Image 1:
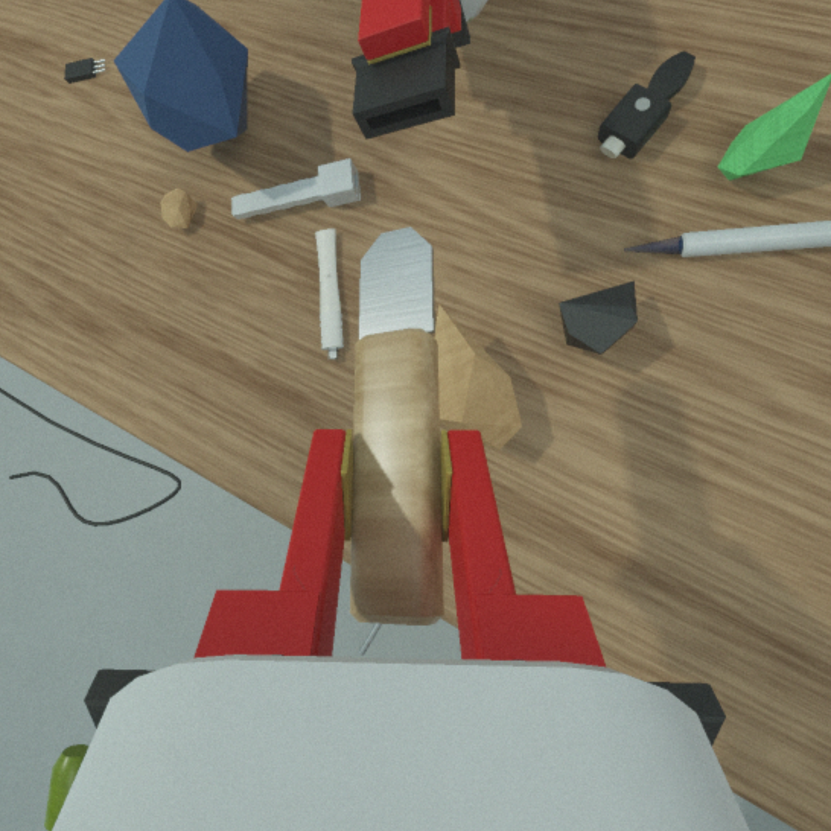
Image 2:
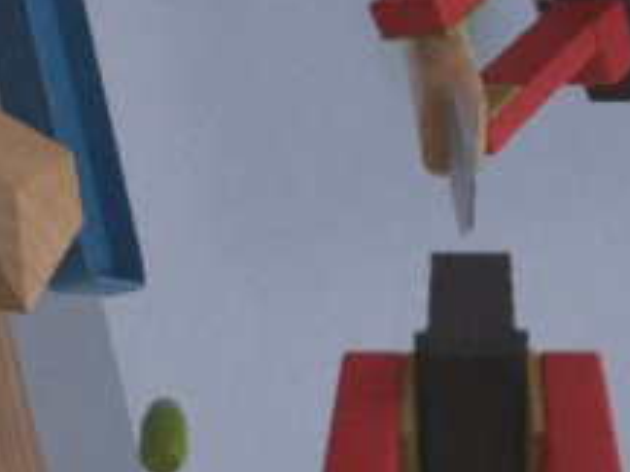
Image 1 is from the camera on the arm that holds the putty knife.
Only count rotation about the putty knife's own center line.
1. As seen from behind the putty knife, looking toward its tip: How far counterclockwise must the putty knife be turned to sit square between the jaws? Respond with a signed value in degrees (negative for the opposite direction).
-22

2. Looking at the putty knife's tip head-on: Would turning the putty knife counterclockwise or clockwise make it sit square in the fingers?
Counterclockwise
